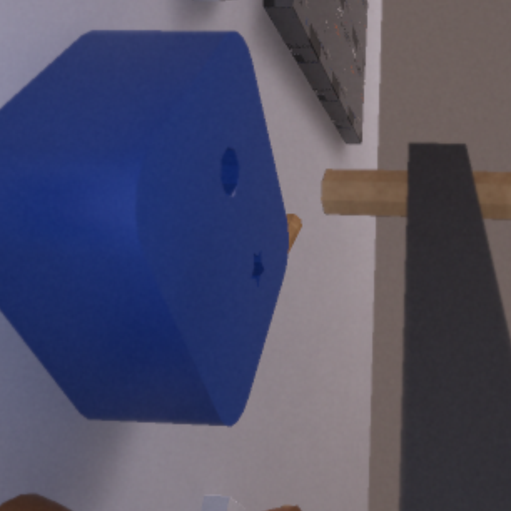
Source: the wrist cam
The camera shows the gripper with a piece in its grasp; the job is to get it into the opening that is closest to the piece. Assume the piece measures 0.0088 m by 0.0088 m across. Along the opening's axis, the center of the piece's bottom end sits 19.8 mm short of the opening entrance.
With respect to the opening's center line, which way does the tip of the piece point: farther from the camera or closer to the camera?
farther
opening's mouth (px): (230, 171)
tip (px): (327, 192)
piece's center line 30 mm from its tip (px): (480, 195)
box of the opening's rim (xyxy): [221, 147, 238, 195]
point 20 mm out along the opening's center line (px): (328, 173)
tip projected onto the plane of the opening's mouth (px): (229, 190)
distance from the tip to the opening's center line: 3.8 mm
